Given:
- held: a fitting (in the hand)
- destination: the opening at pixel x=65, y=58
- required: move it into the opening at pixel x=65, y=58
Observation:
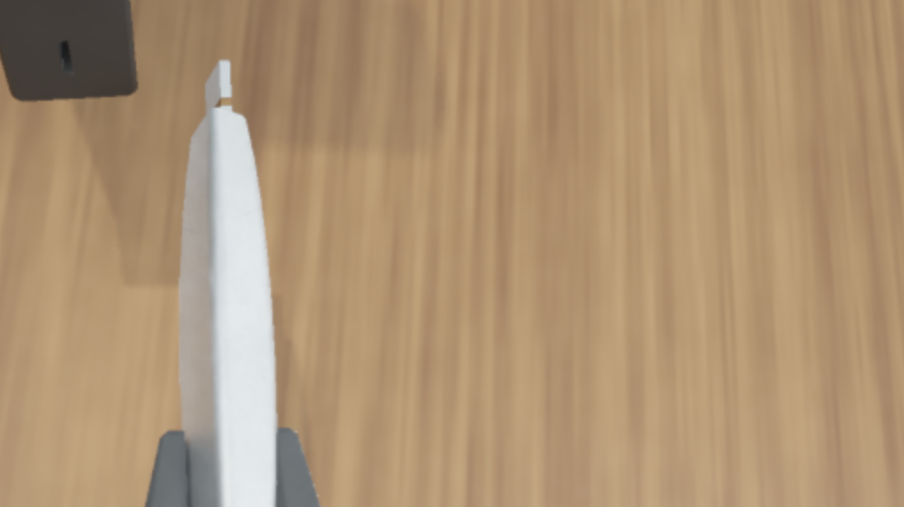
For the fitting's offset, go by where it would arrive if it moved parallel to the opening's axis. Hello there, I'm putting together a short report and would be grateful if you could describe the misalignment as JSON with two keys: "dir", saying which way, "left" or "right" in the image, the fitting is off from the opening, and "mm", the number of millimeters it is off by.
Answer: {"dir": "right", "mm": 22}

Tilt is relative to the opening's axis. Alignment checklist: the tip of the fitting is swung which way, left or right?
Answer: right

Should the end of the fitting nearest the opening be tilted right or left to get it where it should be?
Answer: left

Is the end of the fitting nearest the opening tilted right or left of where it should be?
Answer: right

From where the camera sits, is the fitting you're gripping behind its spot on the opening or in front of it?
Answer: Behind

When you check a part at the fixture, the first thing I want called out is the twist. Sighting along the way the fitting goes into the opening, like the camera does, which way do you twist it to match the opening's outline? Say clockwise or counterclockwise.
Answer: counterclockwise

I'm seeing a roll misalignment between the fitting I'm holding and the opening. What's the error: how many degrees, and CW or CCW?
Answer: 25° CW
